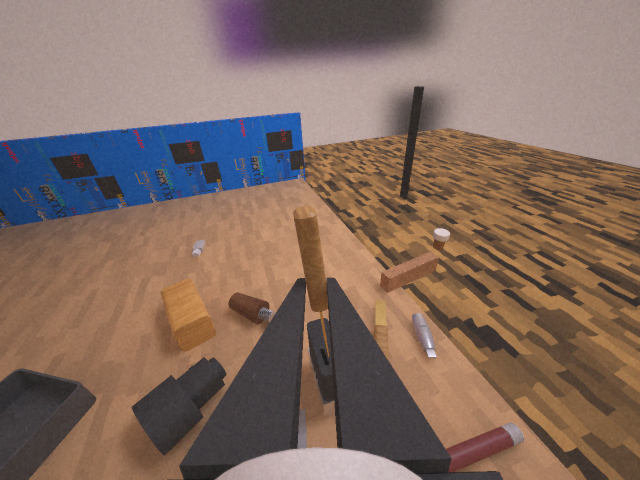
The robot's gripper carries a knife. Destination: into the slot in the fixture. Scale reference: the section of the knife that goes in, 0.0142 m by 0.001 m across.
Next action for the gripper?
Tilt the knife's upper end 4.4° right and 6.3° towards the camera, pivoting on its tip. Turn it 5.4° counterclockwise, as seen from its upper end. Move the knife 3 mm left and 14 mm away from the camera. Then push it straight in.
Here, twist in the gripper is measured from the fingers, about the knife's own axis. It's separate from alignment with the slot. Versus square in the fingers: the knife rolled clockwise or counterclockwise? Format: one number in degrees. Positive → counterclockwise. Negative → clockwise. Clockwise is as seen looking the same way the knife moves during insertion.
+9.4
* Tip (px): x=327, y=350
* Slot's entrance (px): x=324, y=356
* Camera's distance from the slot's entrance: 25.4 cm
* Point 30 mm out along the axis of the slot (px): x=323, y=335
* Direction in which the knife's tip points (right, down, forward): [0.13, 0.88, 0.45]
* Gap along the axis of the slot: 29 mm
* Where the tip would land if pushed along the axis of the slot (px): x=328, y=370
